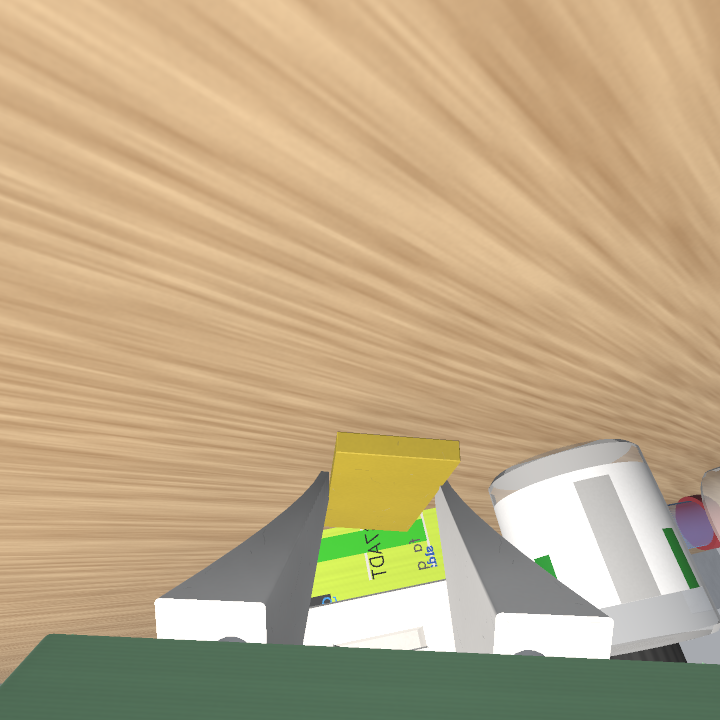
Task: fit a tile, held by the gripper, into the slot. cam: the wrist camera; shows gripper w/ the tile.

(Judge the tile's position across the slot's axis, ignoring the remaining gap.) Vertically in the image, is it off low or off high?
High
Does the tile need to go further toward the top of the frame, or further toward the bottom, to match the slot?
Further toward the bottom
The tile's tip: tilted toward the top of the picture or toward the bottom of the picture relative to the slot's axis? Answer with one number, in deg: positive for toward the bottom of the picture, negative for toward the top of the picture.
1
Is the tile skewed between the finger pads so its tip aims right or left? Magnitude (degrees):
left, 7°
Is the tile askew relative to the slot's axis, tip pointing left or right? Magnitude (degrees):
left, 7°
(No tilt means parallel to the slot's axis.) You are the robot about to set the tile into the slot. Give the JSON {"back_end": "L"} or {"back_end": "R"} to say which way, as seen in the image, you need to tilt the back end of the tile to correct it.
{"back_end": "L"}
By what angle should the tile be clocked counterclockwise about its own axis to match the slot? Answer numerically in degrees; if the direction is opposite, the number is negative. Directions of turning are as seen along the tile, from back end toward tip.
13
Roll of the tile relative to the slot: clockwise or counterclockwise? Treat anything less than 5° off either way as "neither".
clockwise
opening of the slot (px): [380, 645]
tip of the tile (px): [365, 521]
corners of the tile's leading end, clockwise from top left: [324, 511], [406, 516], [407, 531], [323, 526]
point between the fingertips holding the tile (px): [382, 485]
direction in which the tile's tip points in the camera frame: [-0.10, 0.51, 0.85]
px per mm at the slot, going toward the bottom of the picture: 3.8
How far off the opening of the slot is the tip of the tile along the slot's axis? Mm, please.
Hard to tell from nearly end-on: roughly 0 to 18 mm. A look from the side would help.
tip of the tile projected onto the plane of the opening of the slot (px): [366, 526]
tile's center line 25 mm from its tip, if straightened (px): [364, 501]
